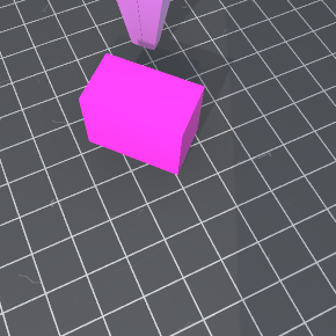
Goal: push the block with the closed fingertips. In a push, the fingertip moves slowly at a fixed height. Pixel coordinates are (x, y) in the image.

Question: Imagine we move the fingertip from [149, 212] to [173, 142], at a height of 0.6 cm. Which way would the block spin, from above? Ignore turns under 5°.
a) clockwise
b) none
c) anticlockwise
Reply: c
